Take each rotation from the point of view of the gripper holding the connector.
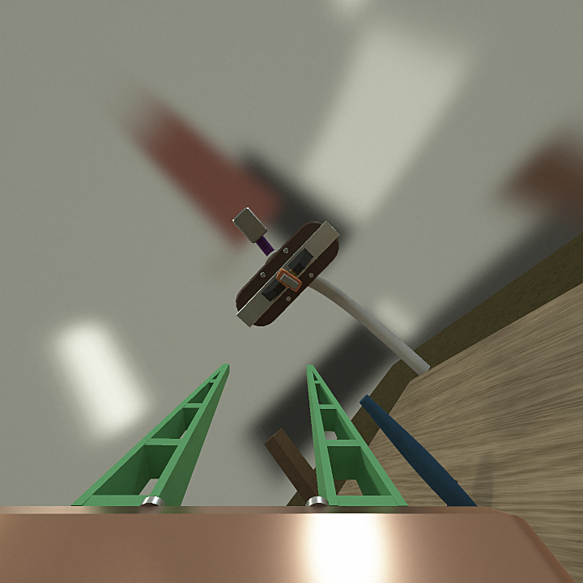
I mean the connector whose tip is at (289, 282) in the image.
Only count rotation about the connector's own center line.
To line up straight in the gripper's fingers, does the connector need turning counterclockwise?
Yes
